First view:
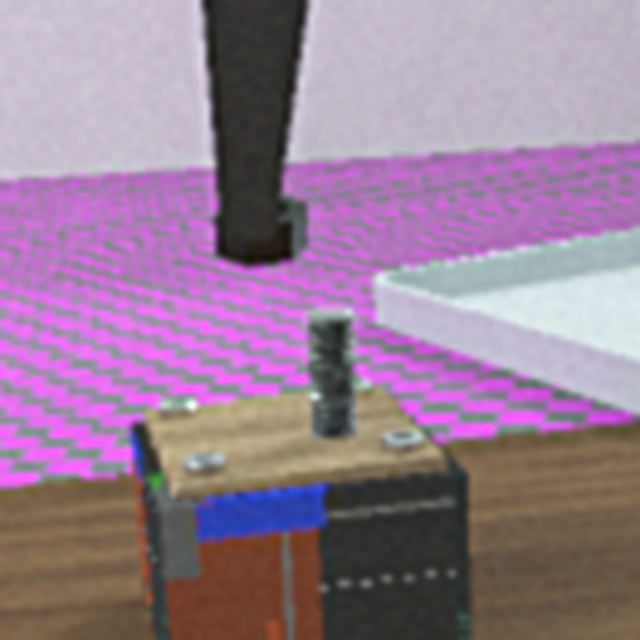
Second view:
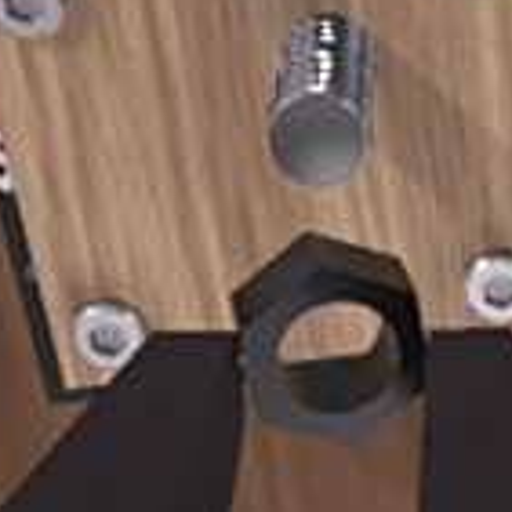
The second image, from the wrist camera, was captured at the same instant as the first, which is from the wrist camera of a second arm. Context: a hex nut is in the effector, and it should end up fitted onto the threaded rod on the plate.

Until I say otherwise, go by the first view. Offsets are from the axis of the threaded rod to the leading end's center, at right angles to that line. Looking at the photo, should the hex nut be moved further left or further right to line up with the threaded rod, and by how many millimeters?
Further right, 10 mm
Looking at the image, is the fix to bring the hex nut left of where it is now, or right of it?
The fix is to bring it right.
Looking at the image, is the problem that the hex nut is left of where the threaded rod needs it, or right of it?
It's left of it.
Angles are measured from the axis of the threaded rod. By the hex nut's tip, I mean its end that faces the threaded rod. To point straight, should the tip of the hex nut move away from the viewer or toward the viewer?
toward
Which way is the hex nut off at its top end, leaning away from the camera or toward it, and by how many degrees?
Toward the camera, 12°
